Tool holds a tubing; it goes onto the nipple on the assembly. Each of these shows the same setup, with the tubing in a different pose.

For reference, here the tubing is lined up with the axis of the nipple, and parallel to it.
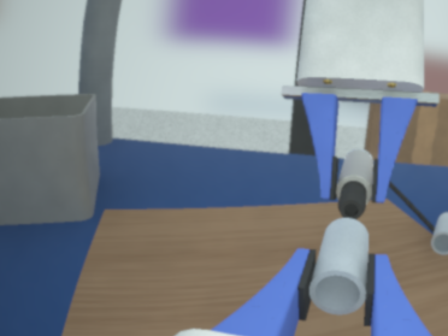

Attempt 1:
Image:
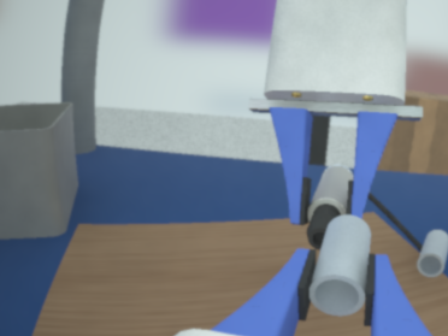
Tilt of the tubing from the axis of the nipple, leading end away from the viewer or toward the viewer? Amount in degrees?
toward, 5°
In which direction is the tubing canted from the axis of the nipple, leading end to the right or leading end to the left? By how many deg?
right, 1°
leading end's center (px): (348, 233)

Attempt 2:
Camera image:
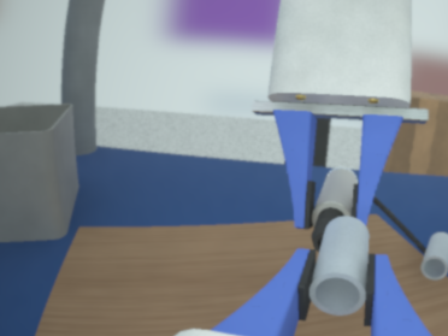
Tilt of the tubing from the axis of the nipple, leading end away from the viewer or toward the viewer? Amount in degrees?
toward, 2°
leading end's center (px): (346, 235)

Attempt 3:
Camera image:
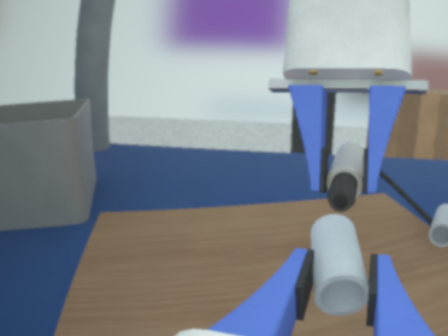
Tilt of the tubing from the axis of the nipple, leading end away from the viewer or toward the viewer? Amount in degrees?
toward, 3°
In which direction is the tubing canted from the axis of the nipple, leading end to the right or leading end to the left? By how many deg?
left, 12°
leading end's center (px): (333, 233)

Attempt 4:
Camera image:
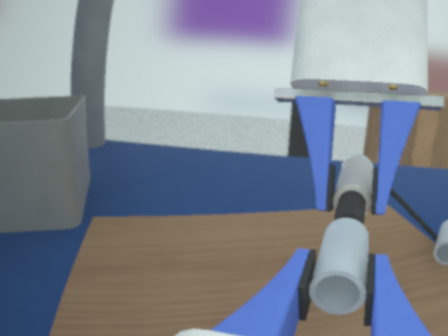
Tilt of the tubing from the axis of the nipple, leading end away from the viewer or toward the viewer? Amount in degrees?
0°
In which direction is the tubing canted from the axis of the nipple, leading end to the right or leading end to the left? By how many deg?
0°
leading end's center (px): (346, 237)

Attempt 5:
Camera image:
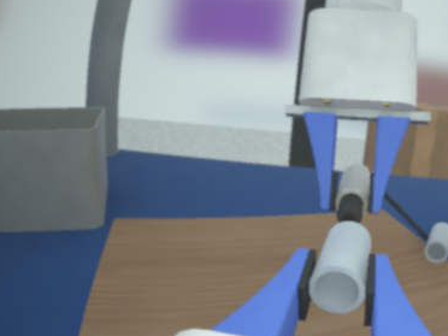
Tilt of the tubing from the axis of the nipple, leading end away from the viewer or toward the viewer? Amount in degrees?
away, 2°
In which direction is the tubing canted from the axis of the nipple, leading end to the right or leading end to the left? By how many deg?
right, 2°
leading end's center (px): (349, 241)

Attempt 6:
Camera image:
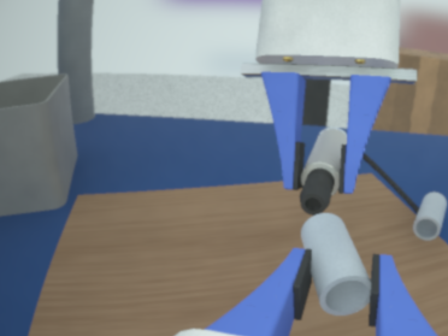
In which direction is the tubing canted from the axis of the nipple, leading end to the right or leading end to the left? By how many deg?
left, 19°
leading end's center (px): (323, 231)

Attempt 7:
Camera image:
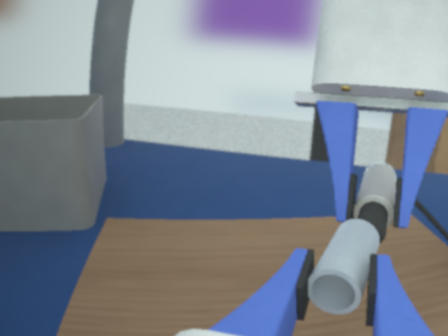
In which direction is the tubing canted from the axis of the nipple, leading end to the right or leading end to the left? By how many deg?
right, 5°
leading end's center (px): (357, 238)
